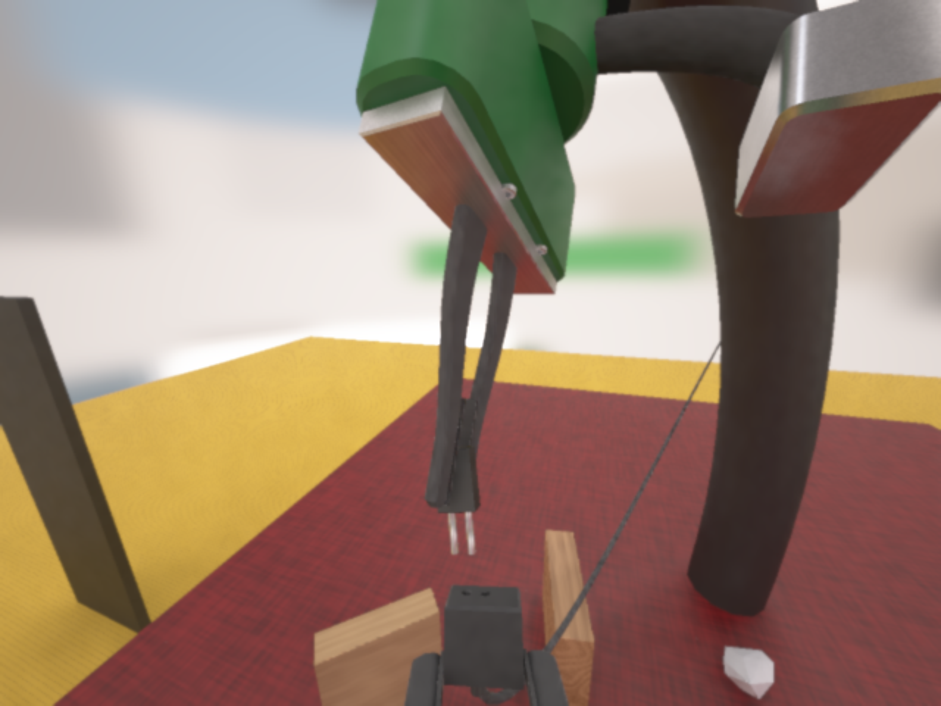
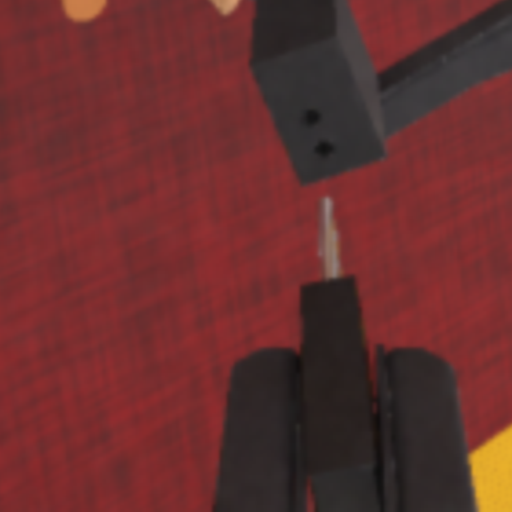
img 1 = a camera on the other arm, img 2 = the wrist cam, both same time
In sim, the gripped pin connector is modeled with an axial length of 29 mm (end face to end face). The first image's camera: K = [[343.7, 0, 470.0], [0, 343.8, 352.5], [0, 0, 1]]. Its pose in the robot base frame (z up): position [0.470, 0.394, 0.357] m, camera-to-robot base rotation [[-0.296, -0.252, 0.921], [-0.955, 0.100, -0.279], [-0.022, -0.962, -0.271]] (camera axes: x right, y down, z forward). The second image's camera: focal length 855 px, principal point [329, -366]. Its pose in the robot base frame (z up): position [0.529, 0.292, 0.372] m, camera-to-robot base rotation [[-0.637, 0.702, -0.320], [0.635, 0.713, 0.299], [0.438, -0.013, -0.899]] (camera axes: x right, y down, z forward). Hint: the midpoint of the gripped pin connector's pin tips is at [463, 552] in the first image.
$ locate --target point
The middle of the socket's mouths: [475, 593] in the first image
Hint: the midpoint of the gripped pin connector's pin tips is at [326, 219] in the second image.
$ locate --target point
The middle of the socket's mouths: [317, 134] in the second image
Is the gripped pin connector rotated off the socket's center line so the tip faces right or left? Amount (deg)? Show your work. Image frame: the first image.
Tip at [463, 552]
20 mm back along its center line: [456, 478]
If it were straight, that would be at [463, 478]
The difference has a component of 6.7 px left
At about 3.41 px/mm, that's 6.7 / 3.41 = 2.0 mm
Its tail end leans asin(2.0 / 20) = 6° that way, so its tip points right
So: 6 degrees right
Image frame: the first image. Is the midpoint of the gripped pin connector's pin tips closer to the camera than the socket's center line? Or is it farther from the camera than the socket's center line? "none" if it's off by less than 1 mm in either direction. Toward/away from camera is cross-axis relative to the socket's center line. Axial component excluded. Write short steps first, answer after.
The first image: tip at [463, 552], socket at [475, 593]
The second image: tip at [326, 219], socket at [317, 134]
Let g be the gap along the axis, d the offset away from the first image's camera, and s the offset to the right in the first image
s ≈ -3.5 mm
In the first image it looks 9.3 mm out along the axis: 0.91 g + 0.41 d + 0.01 s = 9.3
In the second image it looks 1.0 mm across the axis (right is positive): -0.91 d - 0.42 s = 1.0
Solving: g = 10.0 mm, d = 0.5 mm
So: none
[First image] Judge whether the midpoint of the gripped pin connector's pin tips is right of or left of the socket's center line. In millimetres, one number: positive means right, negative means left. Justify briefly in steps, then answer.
Tip at [463, 552], socket at [475, 593]
Gap along the axis ≈ 10.0 mm
Pushed straight in, it lands at [463, 592]
Its miss has a component of 12.5 px left
Scale that way ≈ 3.62 px/mm
Offset = 12.5 / 3.62 = 3.5 mm
So: -3.5
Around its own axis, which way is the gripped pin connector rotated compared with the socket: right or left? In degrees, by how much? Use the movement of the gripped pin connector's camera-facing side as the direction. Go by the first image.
12 degrees left
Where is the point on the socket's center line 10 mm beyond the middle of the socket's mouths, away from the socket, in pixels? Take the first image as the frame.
[475, 553]
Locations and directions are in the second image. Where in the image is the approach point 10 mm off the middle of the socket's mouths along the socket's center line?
[318, 196]
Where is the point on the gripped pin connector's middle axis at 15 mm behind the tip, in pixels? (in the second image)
[337, 350]
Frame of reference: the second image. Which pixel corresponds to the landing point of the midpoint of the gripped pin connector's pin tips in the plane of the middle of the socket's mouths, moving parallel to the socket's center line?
[324, 155]
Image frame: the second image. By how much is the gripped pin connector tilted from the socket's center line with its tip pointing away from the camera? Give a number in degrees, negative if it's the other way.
-5
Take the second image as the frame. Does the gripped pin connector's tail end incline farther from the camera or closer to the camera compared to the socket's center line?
Farther
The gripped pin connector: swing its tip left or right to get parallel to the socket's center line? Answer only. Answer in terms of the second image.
Right
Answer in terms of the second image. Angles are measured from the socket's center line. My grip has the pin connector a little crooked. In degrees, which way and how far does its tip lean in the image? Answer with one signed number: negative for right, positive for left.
3°
